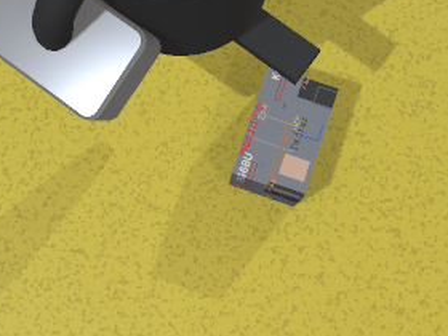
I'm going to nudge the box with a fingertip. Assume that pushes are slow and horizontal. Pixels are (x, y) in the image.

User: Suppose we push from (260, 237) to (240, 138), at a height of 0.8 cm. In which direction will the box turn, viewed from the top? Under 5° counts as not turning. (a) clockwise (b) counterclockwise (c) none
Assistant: a
